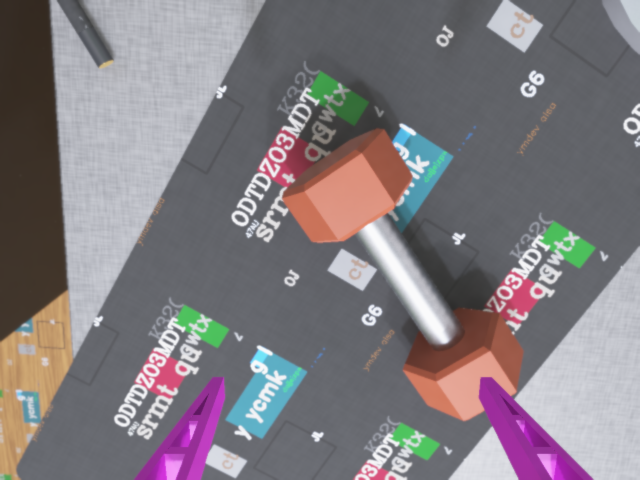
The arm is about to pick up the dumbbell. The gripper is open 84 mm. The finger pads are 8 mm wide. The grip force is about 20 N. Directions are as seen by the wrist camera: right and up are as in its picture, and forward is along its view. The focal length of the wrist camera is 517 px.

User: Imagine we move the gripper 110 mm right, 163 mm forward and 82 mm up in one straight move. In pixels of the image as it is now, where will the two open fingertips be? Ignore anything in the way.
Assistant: [441, 188] and [572, 188]

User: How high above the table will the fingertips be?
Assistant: 5 mm

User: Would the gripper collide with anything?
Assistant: No.
